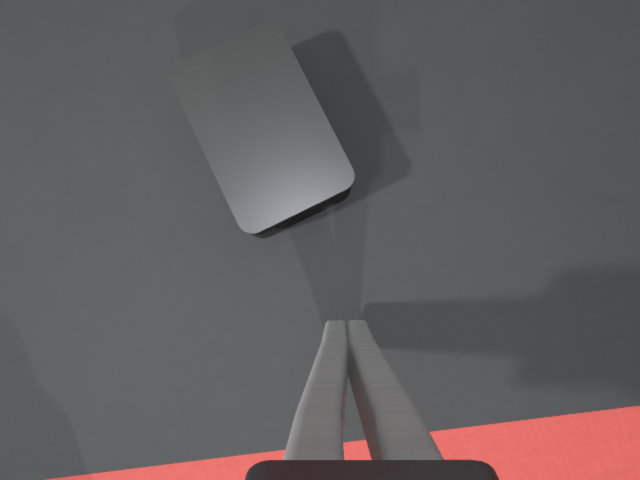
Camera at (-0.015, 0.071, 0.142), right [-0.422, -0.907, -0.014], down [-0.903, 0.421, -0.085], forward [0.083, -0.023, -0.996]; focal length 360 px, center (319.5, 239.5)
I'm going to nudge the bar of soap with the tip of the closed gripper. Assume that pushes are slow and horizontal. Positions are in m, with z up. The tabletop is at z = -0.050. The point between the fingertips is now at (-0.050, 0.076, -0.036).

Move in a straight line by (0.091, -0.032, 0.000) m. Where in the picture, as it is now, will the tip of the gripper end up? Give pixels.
(326, 146)

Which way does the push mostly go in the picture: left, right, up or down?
up

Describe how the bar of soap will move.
It slides, and turns counterclockwise by about 25° (seen from above).

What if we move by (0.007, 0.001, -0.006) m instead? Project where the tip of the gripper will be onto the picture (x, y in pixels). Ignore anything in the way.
(338, 326)

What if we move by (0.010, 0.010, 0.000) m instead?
(318, 329)
